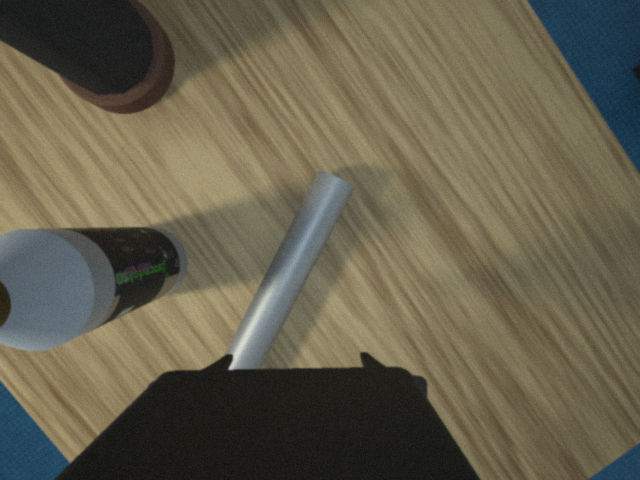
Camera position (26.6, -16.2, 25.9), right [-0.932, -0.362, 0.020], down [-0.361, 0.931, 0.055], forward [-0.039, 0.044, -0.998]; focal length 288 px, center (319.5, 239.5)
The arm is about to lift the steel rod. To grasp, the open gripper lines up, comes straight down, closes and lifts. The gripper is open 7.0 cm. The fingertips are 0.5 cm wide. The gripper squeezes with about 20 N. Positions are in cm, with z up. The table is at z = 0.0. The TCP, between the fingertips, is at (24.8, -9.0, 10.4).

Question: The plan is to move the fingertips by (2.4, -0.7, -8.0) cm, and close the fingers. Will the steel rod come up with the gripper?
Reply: No.

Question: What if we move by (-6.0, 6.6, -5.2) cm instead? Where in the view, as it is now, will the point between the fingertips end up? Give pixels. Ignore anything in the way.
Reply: (343, 432)

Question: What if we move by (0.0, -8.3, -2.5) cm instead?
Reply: (346, 216)

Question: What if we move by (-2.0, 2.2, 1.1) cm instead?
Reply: (317, 417)

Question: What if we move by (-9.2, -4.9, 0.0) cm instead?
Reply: (483, 332)
